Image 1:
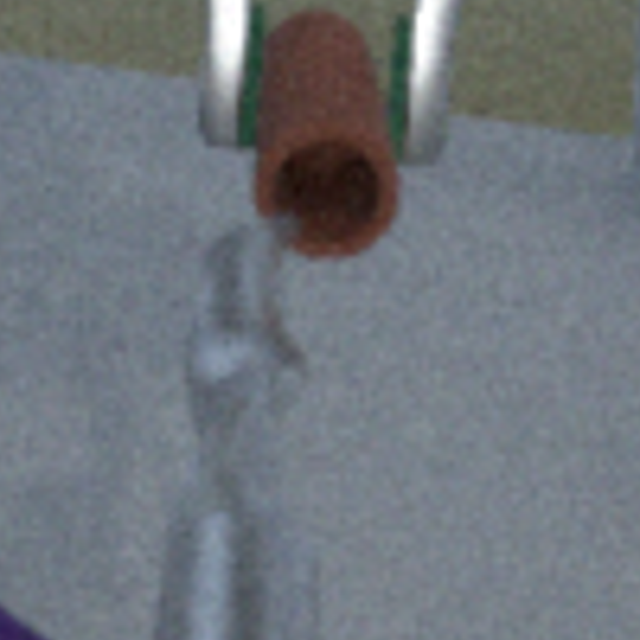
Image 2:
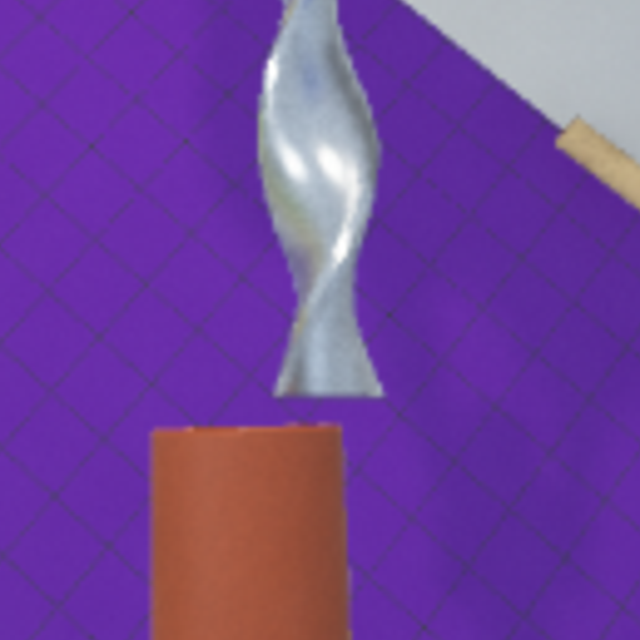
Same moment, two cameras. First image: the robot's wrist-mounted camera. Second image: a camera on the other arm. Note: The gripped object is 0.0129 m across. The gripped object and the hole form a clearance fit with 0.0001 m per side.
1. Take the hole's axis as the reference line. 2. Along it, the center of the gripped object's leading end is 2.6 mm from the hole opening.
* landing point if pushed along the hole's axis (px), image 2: (331, 424)
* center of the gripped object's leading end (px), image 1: (253, 243)
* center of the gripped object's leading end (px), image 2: (330, 397)
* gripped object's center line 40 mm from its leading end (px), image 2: (312, 25)
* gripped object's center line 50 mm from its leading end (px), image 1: (244, 497)

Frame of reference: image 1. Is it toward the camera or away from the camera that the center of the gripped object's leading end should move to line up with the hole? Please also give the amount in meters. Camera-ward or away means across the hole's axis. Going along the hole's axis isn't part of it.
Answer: toward, 0.0054 m
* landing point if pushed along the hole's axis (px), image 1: (253, 235)
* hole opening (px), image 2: (246, 427)
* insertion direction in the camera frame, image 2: [0.02, 0.97, -0.26]
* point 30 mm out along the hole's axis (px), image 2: (240, 116)

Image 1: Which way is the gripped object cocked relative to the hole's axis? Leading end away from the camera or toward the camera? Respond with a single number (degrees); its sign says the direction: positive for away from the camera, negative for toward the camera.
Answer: -4
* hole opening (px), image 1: (326, 192)
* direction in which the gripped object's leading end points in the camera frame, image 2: [0.03, 0.95, -0.32]
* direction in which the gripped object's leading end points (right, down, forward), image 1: [0.06, -0.29, 0.95]

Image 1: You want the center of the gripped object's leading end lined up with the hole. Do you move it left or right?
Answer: right

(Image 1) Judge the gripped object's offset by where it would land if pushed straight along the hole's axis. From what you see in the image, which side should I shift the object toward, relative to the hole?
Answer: The right
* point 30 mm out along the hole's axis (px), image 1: (335, 295)

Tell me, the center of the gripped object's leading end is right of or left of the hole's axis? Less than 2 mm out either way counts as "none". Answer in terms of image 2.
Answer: right

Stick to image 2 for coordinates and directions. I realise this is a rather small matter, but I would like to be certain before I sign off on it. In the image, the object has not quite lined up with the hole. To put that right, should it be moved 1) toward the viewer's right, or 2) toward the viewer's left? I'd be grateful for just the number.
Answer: 2
